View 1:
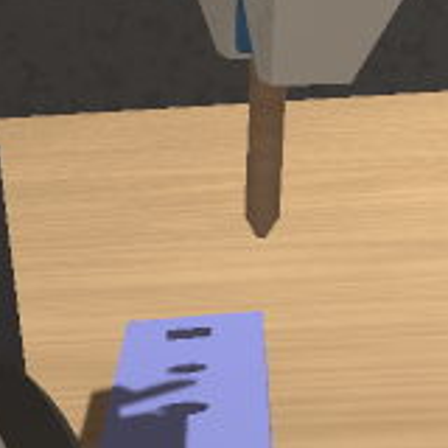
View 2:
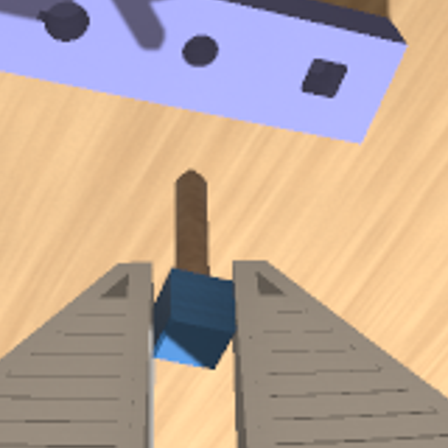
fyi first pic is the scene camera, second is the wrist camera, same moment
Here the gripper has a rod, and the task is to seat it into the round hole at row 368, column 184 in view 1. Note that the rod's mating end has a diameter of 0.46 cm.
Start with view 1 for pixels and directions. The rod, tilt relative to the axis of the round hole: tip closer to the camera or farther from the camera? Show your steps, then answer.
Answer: If it were straight, the rod would be seen about 80° from end-on
It's seen about 73° from end-on
Its rear end leans 80 - 73 = 7° closer to the camera, so its tip points farther from the camera
Final answer: farther

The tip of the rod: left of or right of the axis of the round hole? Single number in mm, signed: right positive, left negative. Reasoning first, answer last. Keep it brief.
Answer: Tip at [260, 236], round hole at [184, 368]
Gap along the axis ≈ 17.0 mm
Pushed straight in, it lands at [271, 362]
Its miss has a component of 87.0 px right
Scale that way ≈ 7.46 px/mm
Offset = 87.0 / 7.46 = 11.7 mm
Final answer: +11.7

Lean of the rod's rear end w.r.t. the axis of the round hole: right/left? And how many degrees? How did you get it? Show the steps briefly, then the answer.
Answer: Tip at [260, 236]
10 mm back along its center line: [264, 161]
If it were straight, that would be at [254, 159]
The difference has a component of 9.8 px right
At about 7.72 px/mm, that's 9.8 / 7.72 = 1.3 mm
Its rear end leans asin(1.3 / 10) = 7° that way, so its tip points left
Final answer: right, 7°
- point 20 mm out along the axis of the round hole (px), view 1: [170, 219]
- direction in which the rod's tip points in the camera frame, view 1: [-0.06, 0.90, 0.44]
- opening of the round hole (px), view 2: [200, 51]
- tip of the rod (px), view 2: [190, 172]
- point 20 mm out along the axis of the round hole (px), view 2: [224, 120]
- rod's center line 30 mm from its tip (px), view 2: [193, 323]
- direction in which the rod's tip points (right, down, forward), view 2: [-0.02, -0.56, 0.83]
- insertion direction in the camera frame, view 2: [-0.17, -0.48, 0.86]
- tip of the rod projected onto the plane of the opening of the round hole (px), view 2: [173, 111]

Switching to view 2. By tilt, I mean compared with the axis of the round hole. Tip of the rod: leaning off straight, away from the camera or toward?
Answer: Toward
